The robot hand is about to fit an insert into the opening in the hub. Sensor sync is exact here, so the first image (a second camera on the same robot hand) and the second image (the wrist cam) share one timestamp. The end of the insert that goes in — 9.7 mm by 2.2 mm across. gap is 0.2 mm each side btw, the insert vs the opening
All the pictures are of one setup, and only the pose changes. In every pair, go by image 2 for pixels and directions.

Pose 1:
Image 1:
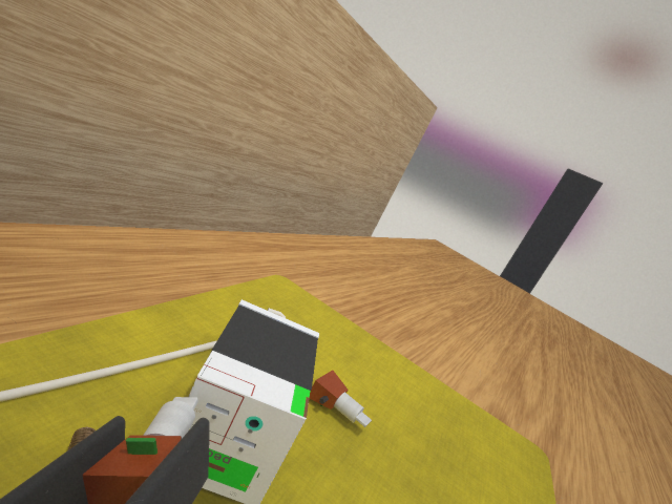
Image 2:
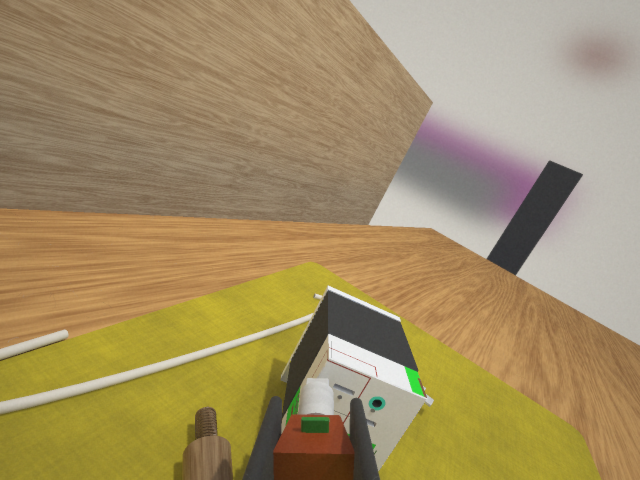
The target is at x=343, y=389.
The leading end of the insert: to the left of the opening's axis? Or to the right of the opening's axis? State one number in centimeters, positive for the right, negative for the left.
-1.15

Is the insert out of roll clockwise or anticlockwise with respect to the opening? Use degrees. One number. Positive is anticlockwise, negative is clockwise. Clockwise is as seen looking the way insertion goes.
25

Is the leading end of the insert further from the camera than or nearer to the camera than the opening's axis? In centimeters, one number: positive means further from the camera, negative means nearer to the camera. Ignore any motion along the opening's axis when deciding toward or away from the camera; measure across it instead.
-0.66
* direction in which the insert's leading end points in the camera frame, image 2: [0.01, -0.28, 0.96]

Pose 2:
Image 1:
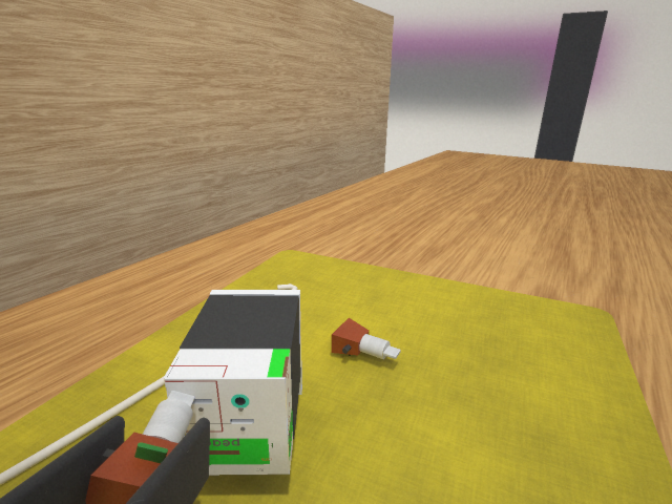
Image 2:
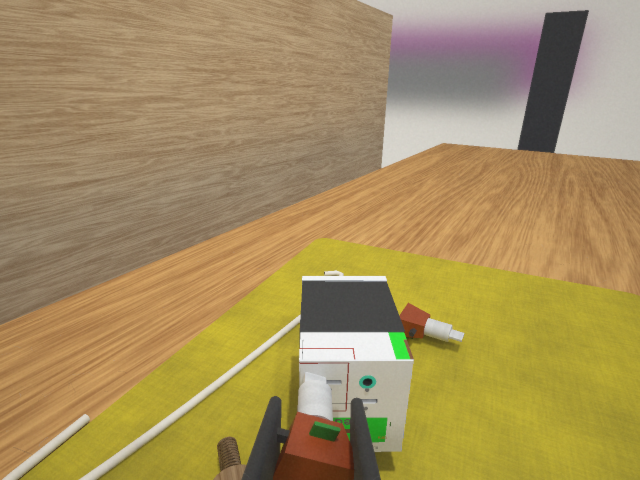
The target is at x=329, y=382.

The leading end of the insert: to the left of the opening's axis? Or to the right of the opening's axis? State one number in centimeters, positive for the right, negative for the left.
-0.63

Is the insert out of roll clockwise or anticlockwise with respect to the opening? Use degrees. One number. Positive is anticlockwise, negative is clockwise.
-20

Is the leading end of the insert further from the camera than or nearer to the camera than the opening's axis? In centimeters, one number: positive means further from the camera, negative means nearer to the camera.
-0.38
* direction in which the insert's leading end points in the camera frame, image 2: [-0.03, -0.38, 0.93]

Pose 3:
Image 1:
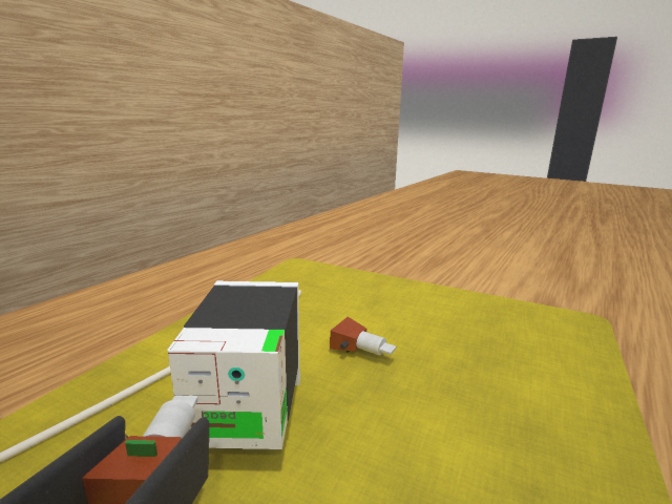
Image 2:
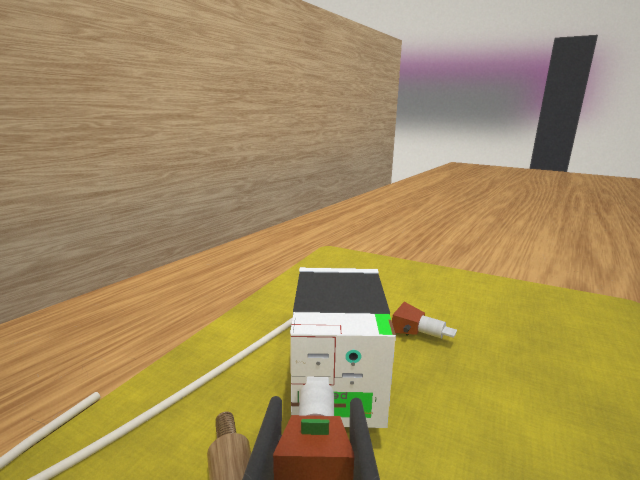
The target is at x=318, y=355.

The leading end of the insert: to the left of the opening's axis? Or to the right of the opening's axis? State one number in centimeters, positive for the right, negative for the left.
0.01

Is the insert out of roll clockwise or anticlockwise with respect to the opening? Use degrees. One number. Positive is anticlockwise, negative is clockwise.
0

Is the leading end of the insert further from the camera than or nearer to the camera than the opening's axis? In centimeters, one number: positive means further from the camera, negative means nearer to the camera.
-0.01
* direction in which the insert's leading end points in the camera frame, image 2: [0.01, -0.32, 0.95]

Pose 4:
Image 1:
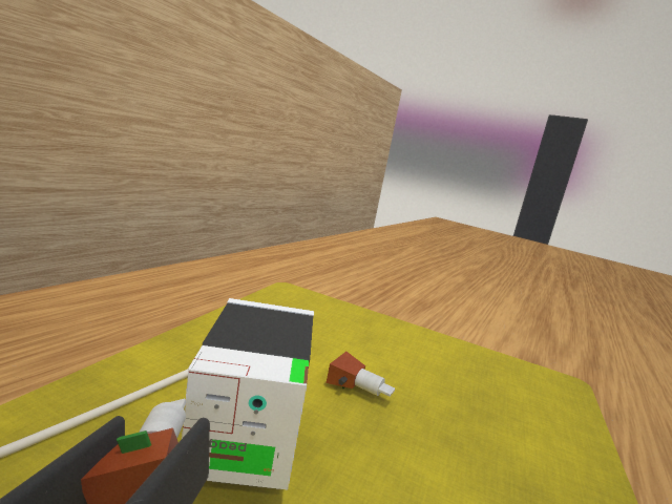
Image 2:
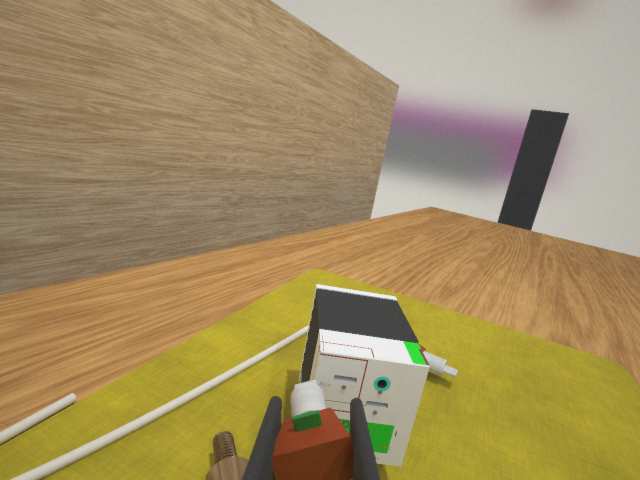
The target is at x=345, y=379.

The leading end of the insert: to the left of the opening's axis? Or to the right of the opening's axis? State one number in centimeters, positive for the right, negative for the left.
-1.75

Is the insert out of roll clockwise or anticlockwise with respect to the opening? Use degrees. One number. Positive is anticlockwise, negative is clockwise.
22

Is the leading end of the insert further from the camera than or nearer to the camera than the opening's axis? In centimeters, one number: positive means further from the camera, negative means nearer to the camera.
0.01
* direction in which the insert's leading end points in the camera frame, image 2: [-0.12, -0.20, 0.97]

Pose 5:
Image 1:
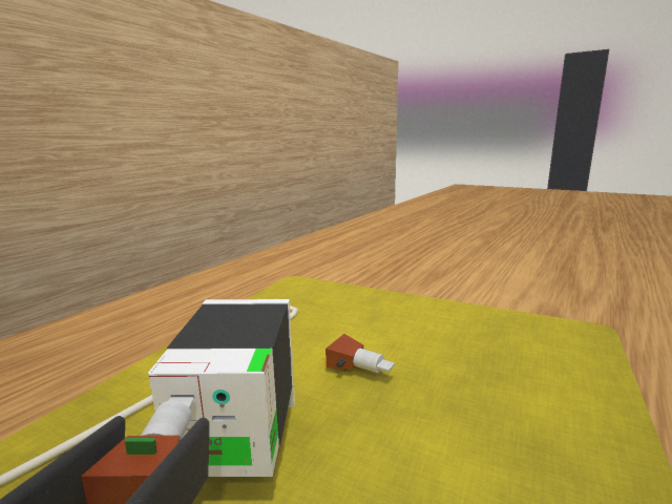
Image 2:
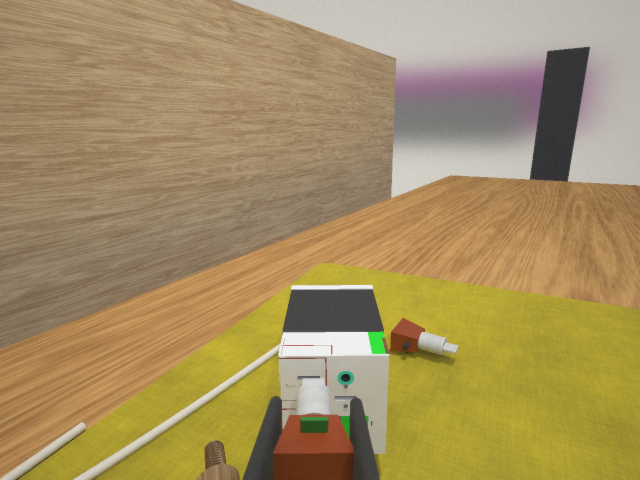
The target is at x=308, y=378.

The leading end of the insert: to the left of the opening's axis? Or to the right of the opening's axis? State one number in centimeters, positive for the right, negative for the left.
0.21

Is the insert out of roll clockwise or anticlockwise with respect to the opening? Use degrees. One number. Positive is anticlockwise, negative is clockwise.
-2

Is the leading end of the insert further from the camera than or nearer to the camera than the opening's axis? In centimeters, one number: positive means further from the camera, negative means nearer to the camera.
-0.31
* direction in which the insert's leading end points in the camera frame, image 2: [-0.03, -0.28, 0.96]
